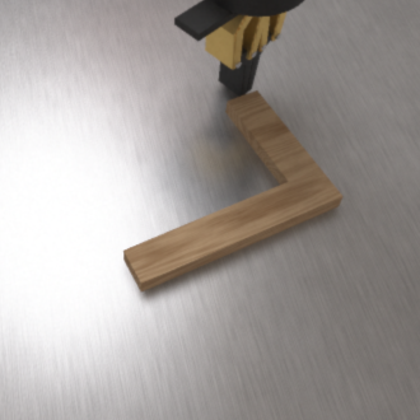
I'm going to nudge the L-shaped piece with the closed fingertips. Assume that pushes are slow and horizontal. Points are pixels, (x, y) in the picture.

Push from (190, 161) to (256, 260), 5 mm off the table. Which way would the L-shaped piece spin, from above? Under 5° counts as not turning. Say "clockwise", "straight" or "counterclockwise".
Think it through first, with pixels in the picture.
In the picture, it goes mostly down.
The center of mass is at (248, 194).
The push's line passes left of the center of mass.
Pushing down, left of the center of mass, turns it counterclockwise.
Answer: counterclockwise
